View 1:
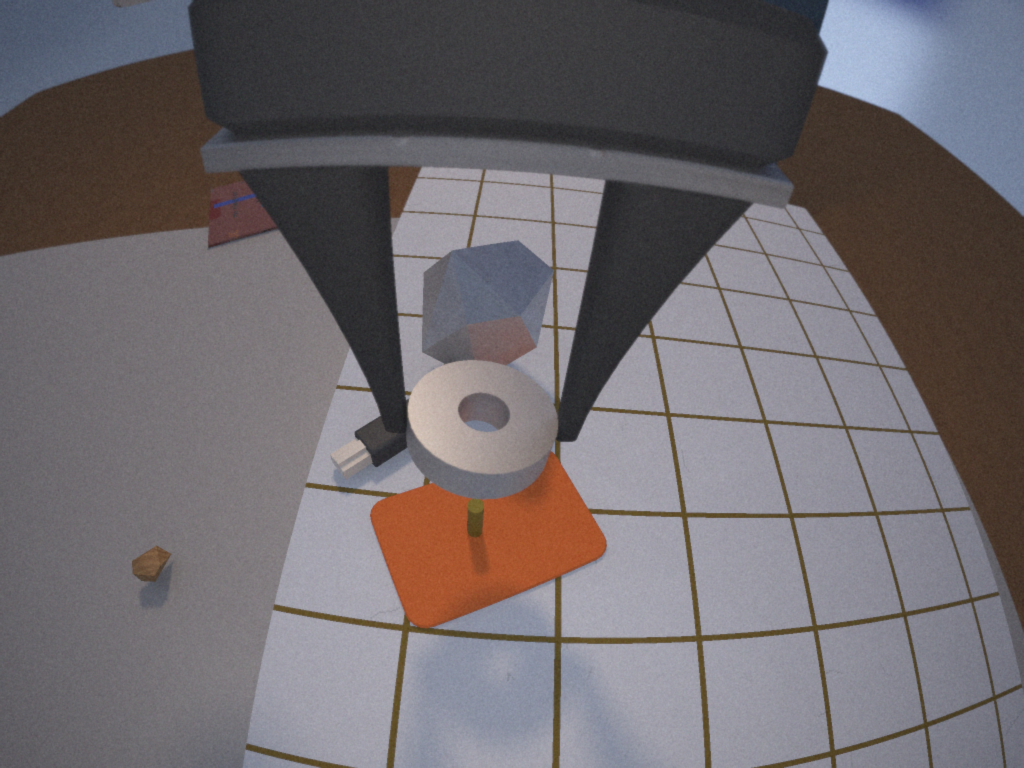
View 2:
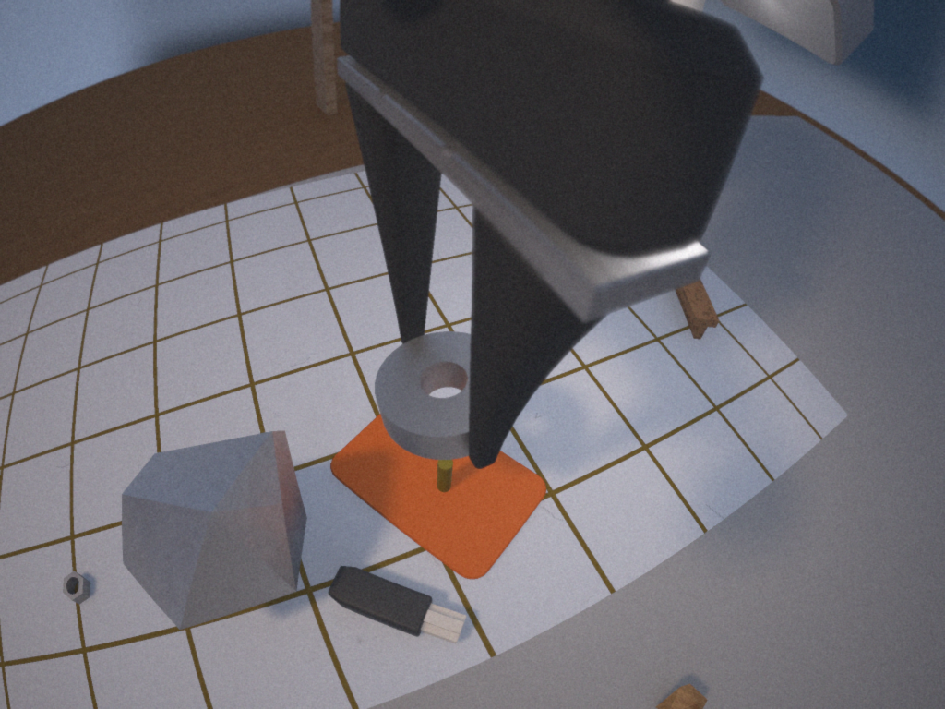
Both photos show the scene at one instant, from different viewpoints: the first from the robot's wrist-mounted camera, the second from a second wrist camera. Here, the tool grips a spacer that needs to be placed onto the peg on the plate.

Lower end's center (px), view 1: (478,439)
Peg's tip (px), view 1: (475,505)
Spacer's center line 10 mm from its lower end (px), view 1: (482,418)
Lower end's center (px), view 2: (446,404)
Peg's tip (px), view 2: (445,462)
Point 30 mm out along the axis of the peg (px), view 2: (447,423)
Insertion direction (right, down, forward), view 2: [-0.08, 0.66, 0.75]
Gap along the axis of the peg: 43.0 mm
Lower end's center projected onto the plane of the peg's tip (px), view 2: (443,463)
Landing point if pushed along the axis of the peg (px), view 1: (475,503)
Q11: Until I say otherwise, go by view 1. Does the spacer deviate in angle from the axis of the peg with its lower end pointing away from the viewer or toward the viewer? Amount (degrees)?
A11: 4° toward
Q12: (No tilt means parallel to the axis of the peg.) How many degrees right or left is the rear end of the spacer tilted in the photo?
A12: 6° right.
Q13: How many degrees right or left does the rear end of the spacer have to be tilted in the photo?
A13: 6° left.
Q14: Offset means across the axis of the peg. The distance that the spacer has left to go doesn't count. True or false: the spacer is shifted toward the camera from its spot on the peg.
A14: False
